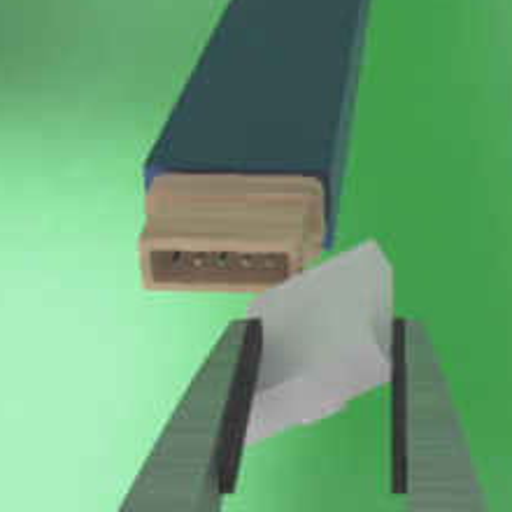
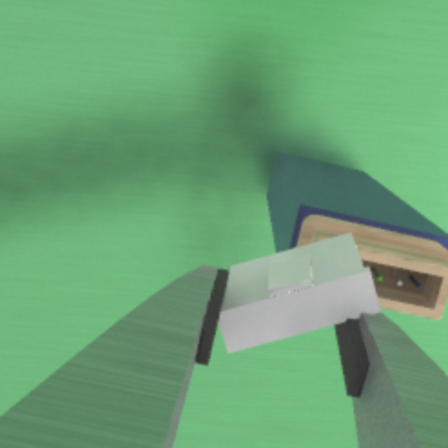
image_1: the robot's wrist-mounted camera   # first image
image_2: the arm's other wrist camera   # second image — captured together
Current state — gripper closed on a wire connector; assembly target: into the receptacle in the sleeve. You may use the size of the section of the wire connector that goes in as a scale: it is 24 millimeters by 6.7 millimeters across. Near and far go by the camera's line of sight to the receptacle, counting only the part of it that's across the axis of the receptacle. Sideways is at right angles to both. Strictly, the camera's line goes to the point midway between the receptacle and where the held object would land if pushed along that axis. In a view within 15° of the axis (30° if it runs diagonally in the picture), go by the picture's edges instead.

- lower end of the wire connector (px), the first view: (321, 282)
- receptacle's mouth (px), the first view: (219, 268)
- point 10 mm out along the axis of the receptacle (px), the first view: (206, 308)
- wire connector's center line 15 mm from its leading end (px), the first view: (313, 343)
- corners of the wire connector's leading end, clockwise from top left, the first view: (250, 297), (372, 237), (392, 267), (271, 326)
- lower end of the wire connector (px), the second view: (295, 264)
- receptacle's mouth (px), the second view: (381, 280)
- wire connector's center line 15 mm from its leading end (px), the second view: (296, 290)
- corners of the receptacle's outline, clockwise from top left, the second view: (327, 251), (443, 277), (434, 309), (318, 284)
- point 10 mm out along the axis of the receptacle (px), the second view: (391, 295)
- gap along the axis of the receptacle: 2.8 mm
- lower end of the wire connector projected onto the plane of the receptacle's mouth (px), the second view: (294, 261)
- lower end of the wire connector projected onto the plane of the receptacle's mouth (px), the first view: (323, 271)
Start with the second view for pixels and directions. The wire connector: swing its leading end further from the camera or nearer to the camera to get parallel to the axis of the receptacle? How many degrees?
1° further
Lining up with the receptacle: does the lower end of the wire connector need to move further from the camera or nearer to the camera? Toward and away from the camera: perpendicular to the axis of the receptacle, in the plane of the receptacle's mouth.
further
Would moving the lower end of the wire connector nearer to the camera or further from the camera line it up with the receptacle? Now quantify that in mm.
11.5 mm further
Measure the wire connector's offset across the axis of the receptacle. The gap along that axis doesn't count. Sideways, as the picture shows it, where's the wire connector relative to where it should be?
Too far left
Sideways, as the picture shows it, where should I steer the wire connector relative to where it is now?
Further right
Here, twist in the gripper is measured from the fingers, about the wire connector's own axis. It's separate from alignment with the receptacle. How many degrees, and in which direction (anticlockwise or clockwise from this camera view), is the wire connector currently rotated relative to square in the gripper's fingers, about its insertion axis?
29°, anticlockwise
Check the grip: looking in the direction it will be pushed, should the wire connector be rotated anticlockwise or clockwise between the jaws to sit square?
It should be rotated clockwise between the jaws.
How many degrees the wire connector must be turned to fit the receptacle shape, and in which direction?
29° clockwise
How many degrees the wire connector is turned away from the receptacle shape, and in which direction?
29° counterclockwise
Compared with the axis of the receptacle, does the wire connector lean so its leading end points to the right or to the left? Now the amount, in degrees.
4° right
